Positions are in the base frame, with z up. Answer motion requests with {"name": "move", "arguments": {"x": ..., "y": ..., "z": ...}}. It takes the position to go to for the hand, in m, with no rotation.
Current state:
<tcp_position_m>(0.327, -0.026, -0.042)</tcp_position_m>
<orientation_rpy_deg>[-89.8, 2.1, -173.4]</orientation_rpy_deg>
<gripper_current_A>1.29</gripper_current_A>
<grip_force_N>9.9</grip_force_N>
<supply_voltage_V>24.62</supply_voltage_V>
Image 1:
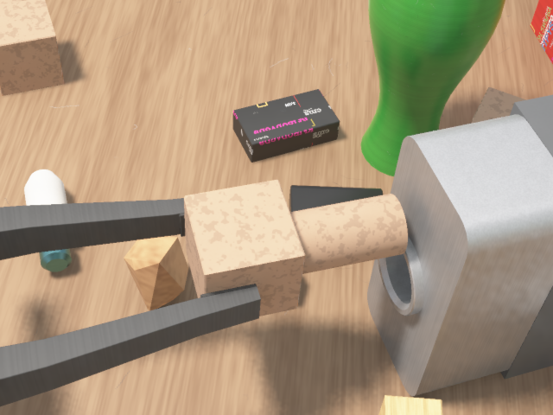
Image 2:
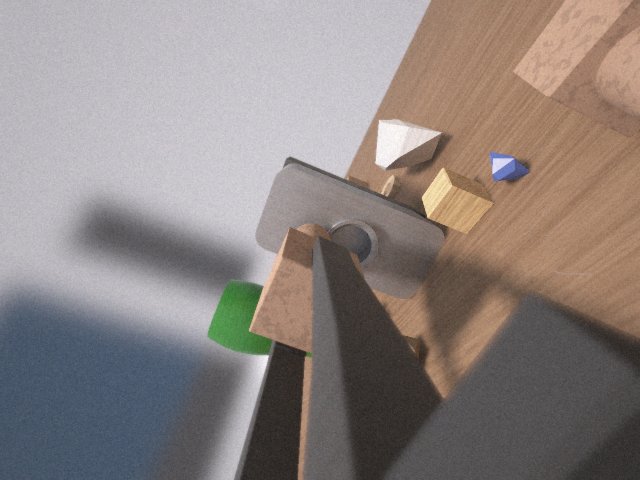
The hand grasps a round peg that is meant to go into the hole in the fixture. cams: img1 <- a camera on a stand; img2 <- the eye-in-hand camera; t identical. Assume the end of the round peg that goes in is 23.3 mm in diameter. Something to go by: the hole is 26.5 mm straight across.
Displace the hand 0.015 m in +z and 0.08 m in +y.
{"name": "move", "arguments": {"x": 0.327, "y": 0.054, "z": -0.027}}
